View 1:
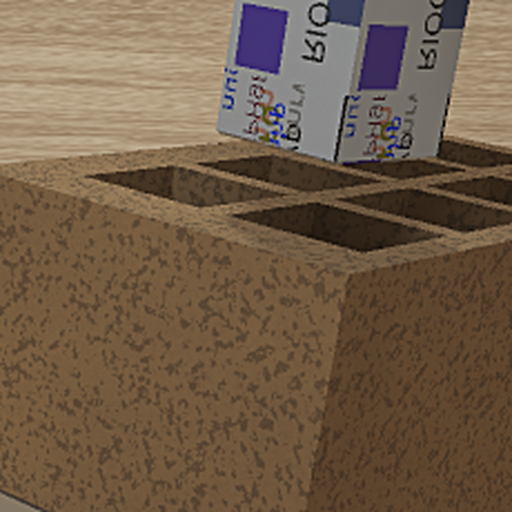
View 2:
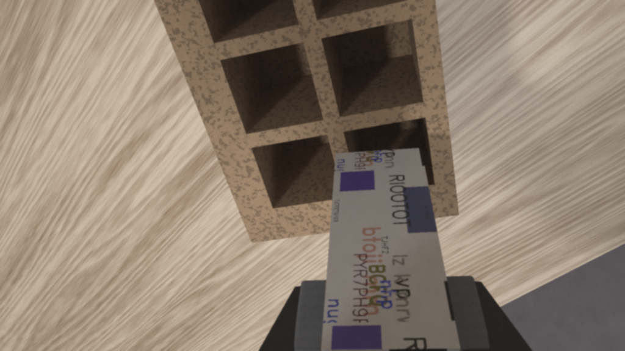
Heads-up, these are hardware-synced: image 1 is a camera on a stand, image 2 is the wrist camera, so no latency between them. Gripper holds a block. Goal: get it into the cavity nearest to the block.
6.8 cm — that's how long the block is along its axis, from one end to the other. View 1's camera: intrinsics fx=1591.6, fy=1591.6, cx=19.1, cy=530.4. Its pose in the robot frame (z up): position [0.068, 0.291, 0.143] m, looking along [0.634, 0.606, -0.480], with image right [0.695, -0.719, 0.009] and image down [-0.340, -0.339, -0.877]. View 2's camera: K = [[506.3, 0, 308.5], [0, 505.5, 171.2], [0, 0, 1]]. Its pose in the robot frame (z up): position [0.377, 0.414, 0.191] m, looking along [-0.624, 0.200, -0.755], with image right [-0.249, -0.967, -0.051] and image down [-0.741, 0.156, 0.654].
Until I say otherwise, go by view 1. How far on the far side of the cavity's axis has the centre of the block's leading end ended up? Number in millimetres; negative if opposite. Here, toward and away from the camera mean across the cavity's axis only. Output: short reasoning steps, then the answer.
View 1: tip at (326, 146), cavity at (338, 225)
View 2: tip at (379, 184), cavity at (390, 158)
Let g be the gap along the axis, d the offset away from view 1's camera, and s the offset to the right in view 1
s ≈ -3.8 mm
In view 1 it looks 11.5 mm out along the axis: 0.98 g + 0.19 d = 11.5
In view 2 it looks 7.2 mm out along the axis: 0.54 g - 0.68 d - 0.5 s = 7.2
Solving: g = 11.5 mm, d = 1.3 mm
So: 1.3
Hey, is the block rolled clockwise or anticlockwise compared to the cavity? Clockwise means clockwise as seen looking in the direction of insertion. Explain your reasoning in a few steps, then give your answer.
Across its tip, its midline runs from (270, 131) to (385, 161)
Matched to the cavity, that would run from (265, 132) to (391, 161)
So it's rolled about 7° clockwise
So: Clockwise
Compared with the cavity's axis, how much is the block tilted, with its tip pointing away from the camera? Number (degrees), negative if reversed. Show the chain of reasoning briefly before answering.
If it were straight, the block would be seen about 81° from end-on
It's seen about 81° from end-on
Its rear end leans 81 - 81 = 0°
So: 0
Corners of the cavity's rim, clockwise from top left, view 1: (225, 215), (316, 201), (449, 236), (362, 252)
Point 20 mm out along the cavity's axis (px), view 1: (361, 93)
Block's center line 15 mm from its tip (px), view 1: (343, 45)
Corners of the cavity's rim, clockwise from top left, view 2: (343, 131), (425, 117), (434, 184), (358, 195)
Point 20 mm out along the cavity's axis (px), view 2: (393, 196)
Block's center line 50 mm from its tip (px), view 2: (387, 316)
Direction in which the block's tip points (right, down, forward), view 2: [0.08, -0.55, 0.83]
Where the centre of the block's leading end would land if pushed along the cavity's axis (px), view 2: (378, 163)
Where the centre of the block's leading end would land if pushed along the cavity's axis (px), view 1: (313, 220)
